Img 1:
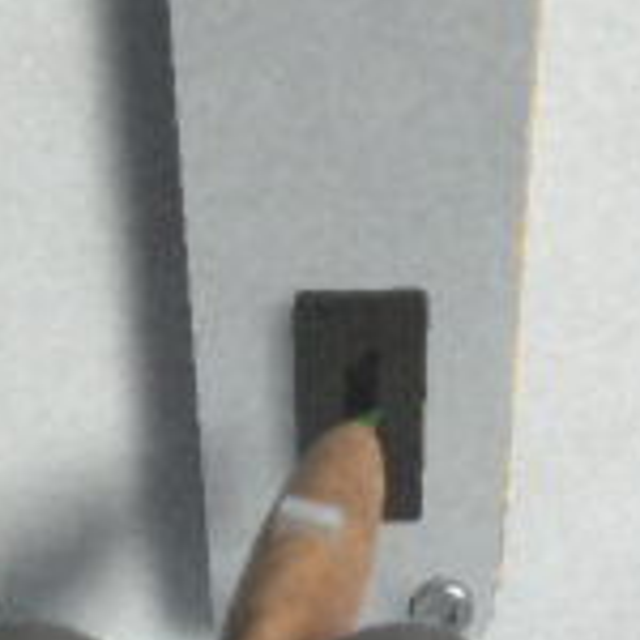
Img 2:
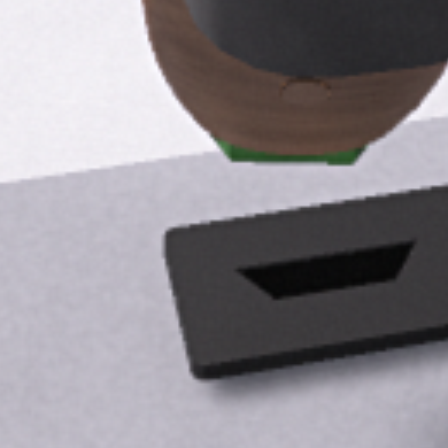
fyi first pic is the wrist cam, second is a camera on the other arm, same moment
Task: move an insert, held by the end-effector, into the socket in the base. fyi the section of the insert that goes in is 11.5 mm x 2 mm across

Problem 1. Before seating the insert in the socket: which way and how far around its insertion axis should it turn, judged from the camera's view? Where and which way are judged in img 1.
counterclockwise 12°
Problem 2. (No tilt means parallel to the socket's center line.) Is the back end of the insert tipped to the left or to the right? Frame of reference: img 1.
left
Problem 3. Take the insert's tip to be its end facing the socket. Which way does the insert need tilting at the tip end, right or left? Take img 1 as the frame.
Left
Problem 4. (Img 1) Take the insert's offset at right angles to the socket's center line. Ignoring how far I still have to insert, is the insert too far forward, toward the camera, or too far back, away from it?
It's too far forward.
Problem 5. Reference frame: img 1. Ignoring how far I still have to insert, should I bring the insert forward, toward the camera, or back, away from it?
I should bring it back.
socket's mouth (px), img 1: (359, 416)
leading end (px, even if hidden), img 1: (355, 463)
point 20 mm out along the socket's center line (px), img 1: (348, 526)
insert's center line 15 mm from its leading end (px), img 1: (318, 553)
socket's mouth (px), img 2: (331, 271)
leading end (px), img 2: (291, 151)
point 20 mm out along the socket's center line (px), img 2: (343, 105)
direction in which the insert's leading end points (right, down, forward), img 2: [-0.11, 0.38, 0.92]
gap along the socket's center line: 15.3 mm
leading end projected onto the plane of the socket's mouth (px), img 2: (286, 275)
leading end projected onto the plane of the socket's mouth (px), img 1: (363, 383)
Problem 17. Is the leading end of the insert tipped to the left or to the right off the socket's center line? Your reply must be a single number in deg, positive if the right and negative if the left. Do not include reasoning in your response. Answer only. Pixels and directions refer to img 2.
-2
